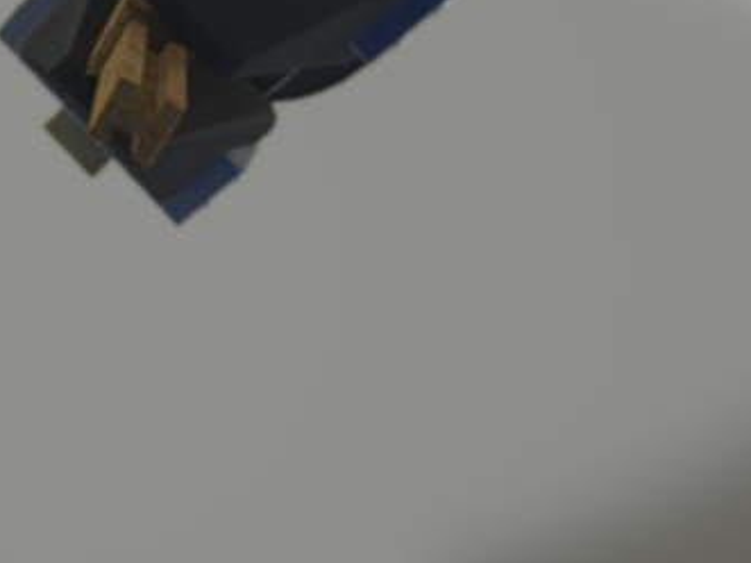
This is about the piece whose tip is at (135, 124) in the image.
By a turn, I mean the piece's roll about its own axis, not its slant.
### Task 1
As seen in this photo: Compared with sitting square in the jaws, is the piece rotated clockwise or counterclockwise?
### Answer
counterclockwise
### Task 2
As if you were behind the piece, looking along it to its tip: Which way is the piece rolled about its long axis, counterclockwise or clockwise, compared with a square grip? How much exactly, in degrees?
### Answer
clockwise, 14°
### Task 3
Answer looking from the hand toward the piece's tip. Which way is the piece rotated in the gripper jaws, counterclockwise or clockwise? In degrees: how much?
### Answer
clockwise, 14°
